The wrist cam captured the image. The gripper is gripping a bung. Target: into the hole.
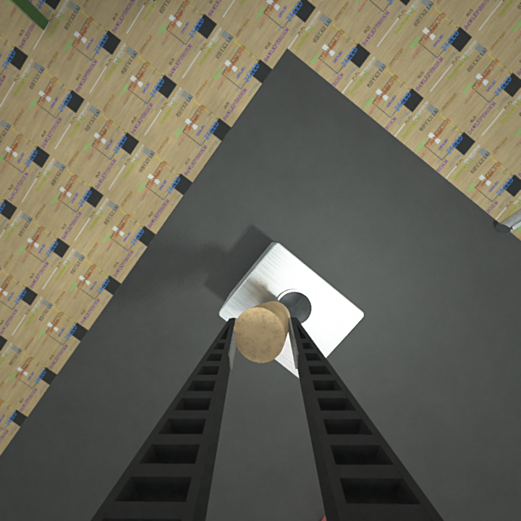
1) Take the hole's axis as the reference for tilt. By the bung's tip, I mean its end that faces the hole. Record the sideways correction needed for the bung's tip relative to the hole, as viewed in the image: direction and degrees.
Left, 12°

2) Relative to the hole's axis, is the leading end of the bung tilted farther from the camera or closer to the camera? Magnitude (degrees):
farther, 14°

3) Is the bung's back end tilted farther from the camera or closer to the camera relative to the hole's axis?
closer

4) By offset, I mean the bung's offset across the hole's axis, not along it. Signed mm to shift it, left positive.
-18.2 mm

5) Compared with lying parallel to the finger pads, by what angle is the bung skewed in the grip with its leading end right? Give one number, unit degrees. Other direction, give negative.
15
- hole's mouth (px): (294, 308)
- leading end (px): (274, 317)
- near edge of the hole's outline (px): (289, 292)
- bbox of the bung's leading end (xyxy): [259, 301, 290, 333]
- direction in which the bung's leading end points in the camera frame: [0.28, 0.08, 0.96]
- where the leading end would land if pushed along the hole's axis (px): (273, 311)
